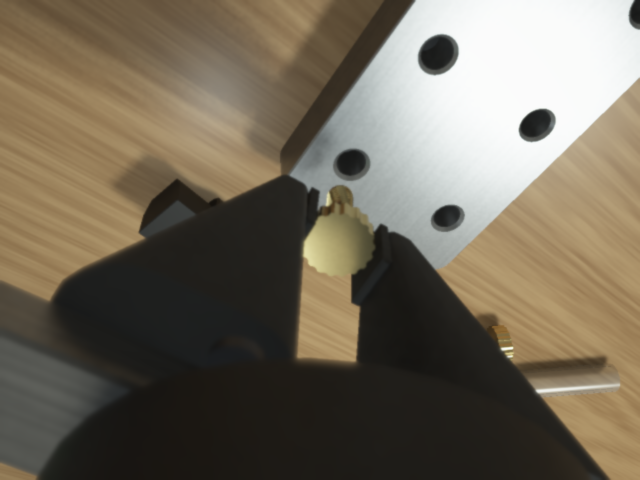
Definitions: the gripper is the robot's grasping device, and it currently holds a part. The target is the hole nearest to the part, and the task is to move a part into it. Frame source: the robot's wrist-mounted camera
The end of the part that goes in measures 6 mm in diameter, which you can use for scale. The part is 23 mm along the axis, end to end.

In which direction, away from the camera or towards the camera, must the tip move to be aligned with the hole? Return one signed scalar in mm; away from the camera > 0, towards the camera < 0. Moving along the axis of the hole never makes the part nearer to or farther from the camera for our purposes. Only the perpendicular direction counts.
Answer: -1.3

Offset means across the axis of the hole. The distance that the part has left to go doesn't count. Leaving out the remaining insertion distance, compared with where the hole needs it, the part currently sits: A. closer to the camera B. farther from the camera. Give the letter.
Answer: B

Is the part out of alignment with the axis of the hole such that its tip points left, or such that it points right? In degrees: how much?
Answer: Right, 6°

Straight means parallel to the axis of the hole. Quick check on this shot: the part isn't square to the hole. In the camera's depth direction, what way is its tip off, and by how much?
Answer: Away from the camera, 11°

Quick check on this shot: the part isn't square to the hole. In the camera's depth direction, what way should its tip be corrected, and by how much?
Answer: Toward the camera, 11°
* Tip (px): [340, 196]
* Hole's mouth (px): [351, 165]
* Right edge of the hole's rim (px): [366, 161]
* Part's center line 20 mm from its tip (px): [338, 239]
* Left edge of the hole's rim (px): [337, 168]
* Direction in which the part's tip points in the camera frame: [0.05, -0.49, 0.87]
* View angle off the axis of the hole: 32°
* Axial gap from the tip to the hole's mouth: 9.9 mm
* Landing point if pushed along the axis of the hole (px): [335, 173]
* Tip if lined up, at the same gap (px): [357, 187]
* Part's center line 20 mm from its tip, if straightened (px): [351, 251]
